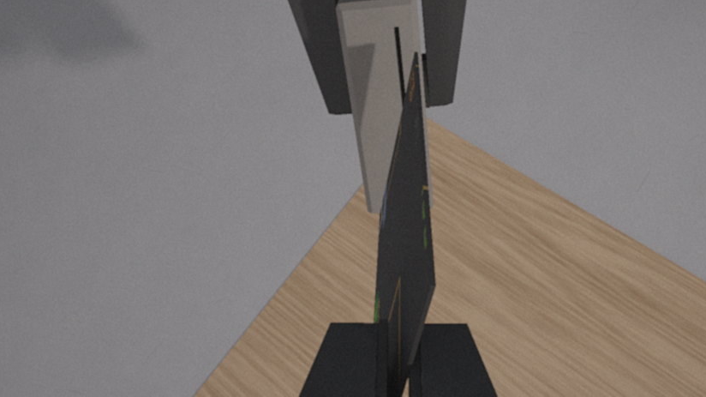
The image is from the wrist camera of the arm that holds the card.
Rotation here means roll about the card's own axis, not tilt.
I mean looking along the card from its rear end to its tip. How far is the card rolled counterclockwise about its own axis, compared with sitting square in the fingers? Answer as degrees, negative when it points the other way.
-11
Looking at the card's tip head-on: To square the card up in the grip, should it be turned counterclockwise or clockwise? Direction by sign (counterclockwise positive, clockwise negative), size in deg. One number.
-11
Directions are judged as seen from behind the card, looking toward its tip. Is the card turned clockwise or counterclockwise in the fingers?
clockwise
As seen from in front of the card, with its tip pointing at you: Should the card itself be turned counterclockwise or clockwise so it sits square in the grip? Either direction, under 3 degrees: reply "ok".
clockwise
